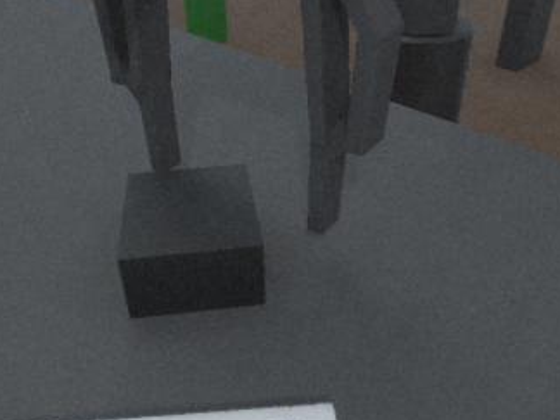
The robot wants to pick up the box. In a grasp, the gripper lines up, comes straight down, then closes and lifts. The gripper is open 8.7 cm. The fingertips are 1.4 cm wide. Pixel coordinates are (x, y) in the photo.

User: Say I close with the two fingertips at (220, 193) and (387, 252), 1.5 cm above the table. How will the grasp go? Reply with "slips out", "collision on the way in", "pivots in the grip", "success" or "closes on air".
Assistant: collision on the way in
